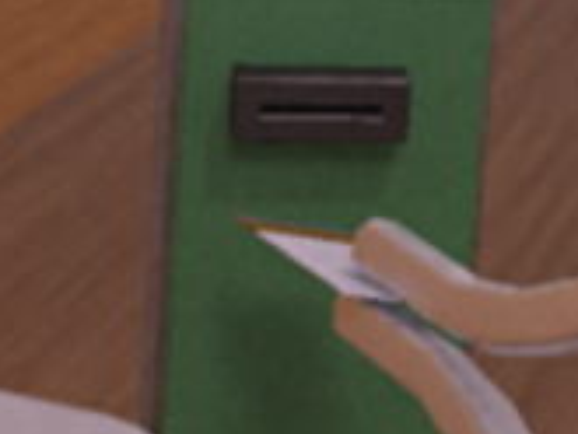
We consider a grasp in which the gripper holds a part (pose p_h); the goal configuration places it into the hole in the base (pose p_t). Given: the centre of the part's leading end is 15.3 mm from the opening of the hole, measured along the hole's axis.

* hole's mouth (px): (322, 111)
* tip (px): (289, 224)
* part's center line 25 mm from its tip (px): (356, 267)
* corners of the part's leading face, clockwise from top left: (234, 213), (344, 230), (343, 234), (233, 217)
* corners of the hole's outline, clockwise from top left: (262, 105), (382, 107), (381, 117), (261, 116)
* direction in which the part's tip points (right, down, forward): [-0.35, 0.01, 0.94]
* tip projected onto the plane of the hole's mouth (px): (276, 174)
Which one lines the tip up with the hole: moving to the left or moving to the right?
right
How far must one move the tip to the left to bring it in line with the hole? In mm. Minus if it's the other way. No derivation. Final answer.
-7.0
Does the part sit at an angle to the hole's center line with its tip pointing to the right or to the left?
left
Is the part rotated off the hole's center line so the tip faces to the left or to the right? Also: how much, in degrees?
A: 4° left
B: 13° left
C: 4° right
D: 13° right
B
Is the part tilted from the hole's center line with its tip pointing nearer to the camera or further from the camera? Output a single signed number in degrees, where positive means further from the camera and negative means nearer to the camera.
+8
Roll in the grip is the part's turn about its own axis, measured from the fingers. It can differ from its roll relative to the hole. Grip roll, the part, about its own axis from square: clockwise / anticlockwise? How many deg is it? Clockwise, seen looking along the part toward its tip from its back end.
anticlockwise, 3°
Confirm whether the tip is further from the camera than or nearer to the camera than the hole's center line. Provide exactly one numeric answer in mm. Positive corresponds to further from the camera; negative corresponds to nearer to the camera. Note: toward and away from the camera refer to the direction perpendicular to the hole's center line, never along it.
+5.8
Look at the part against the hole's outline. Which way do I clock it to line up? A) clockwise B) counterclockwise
B
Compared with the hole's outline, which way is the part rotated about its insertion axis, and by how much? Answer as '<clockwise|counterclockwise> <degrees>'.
clockwise 11
